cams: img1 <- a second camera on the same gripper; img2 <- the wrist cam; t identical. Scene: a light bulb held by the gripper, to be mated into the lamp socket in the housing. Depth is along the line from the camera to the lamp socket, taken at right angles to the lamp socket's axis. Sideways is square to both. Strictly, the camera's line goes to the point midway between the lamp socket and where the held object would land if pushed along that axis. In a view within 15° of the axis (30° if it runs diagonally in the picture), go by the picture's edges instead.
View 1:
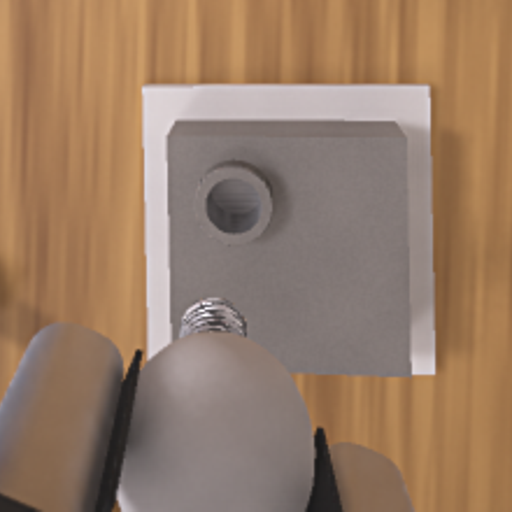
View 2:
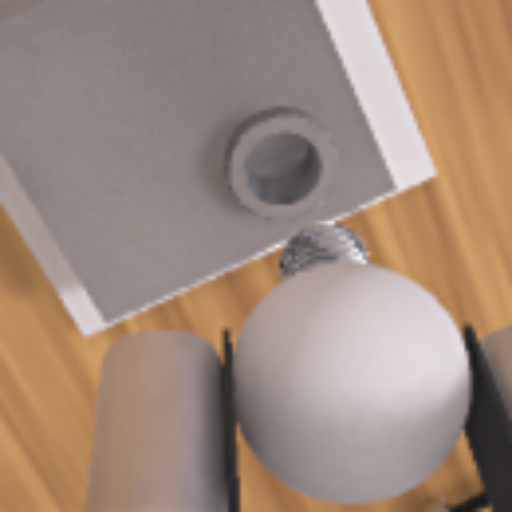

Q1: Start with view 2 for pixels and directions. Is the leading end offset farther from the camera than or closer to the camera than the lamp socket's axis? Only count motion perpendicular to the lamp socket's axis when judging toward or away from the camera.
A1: closer
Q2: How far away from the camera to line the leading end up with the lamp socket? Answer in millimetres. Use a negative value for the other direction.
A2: 5
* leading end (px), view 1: (213, 329)
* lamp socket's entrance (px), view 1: (233, 206)
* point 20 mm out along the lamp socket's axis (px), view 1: (227, 243)
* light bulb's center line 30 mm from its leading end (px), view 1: (213, 460)
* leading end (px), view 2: (322, 258)
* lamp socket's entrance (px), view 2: (282, 169)
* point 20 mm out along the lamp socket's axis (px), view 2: (303, 220)
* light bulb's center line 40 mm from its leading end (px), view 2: (364, 454)
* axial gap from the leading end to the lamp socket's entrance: 42 mm
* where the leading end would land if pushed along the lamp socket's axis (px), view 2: (275, 142)
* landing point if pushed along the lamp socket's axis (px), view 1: (230, 228)
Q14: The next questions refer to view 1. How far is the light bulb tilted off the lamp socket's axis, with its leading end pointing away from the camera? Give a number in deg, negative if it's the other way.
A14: 1
